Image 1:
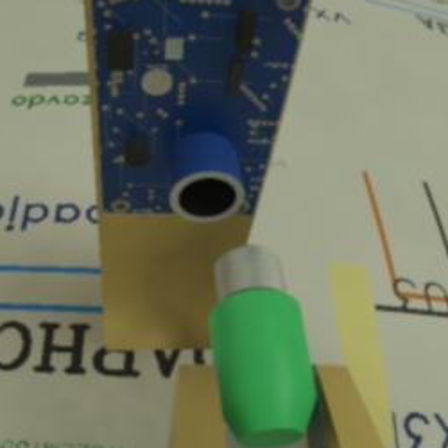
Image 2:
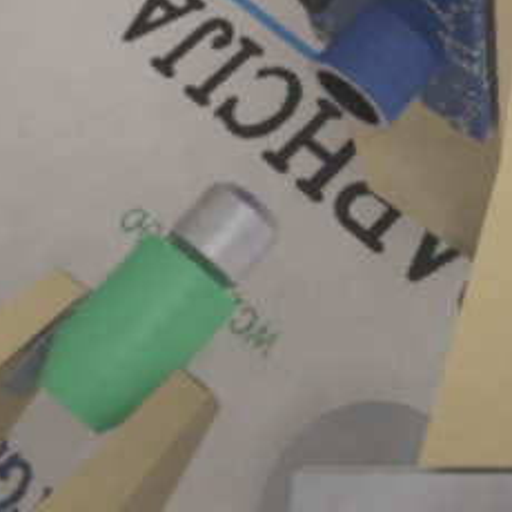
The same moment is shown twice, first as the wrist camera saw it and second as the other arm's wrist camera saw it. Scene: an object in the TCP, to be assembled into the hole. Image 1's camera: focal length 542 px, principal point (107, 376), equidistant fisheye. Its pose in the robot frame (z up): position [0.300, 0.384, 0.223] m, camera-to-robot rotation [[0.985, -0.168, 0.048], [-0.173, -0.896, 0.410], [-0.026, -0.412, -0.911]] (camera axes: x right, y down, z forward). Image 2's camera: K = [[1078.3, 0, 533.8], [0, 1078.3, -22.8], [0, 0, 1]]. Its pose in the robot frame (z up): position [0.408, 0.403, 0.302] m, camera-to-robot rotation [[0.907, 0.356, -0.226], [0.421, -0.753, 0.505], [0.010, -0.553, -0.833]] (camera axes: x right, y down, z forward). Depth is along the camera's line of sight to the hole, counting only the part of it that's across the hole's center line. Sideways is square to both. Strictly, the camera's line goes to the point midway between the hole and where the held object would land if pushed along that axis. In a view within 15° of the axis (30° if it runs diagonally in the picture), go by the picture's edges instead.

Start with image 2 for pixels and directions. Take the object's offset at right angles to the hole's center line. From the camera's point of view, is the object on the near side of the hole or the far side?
The near side.
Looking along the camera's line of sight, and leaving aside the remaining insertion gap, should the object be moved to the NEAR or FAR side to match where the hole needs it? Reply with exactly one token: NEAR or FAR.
FAR
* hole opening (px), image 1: (207, 198)
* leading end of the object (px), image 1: (246, 259)
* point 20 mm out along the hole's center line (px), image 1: (216, 260)
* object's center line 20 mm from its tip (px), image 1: (258, 342)
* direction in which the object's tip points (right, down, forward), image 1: [0.00, -0.91, 0.41]
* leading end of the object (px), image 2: (253, 202)
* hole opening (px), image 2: (348, 97)
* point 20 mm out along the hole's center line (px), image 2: (275, 179)
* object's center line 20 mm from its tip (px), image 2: (165, 300)
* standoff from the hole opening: 27 mm
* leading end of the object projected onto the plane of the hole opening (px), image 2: (358, 83)
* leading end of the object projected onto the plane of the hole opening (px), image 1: (229, 170)
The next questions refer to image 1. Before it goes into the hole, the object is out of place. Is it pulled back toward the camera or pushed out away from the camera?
Pulled back
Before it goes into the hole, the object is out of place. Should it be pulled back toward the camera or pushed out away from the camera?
Pushed out
